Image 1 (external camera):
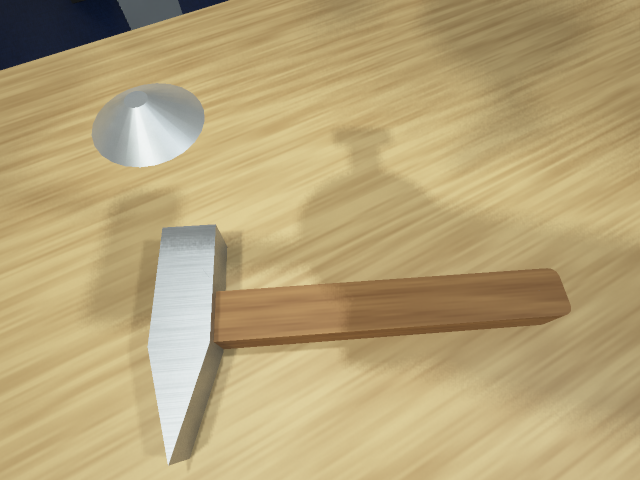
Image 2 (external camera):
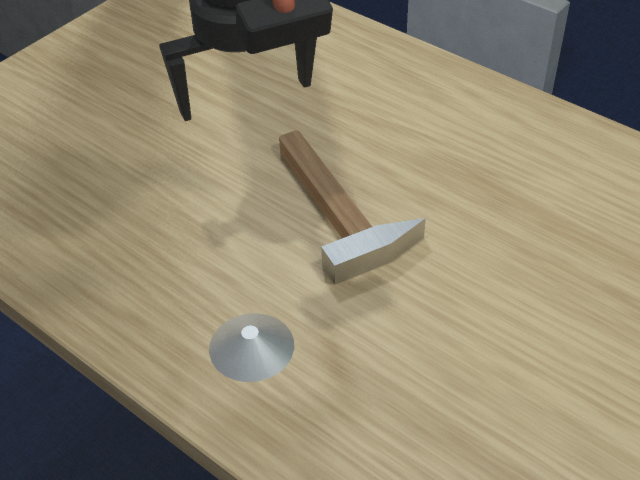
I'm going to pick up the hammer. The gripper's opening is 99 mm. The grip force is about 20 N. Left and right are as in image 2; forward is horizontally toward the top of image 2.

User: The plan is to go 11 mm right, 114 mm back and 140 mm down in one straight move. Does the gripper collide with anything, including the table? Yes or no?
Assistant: No
